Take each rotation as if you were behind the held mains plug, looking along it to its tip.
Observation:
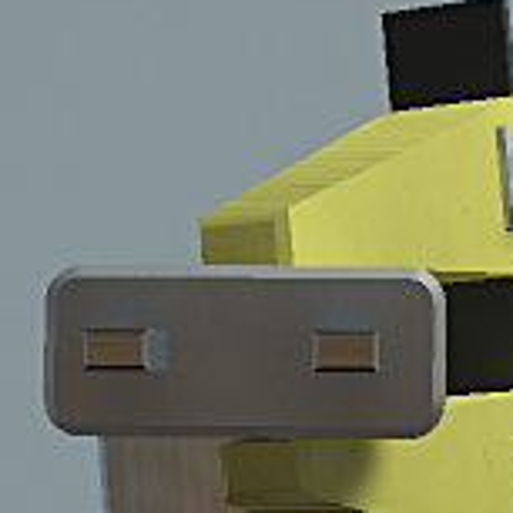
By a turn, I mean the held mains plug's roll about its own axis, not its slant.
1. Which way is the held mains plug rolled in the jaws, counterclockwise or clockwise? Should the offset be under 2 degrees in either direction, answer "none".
Counterclockwise
